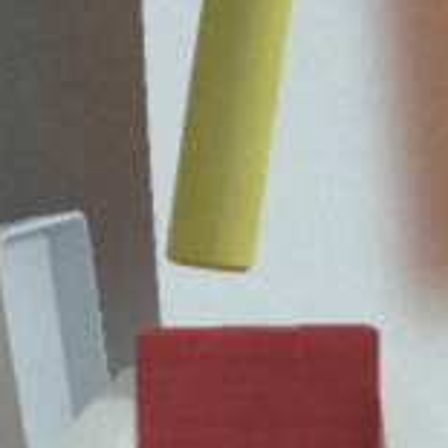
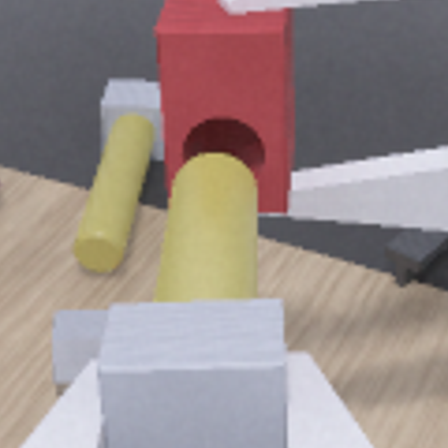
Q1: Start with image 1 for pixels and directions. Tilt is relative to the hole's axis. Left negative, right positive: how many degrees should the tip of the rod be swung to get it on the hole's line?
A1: 9°

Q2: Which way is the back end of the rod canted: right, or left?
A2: It's canted right.

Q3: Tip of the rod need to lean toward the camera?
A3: Yes

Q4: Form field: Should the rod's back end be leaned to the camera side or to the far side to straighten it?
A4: The back end should be leaned 5° to the far side.

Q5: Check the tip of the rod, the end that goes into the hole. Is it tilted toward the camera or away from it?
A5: Away from it

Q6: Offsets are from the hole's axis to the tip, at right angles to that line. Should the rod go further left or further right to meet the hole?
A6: right

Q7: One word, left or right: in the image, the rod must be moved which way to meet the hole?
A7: right
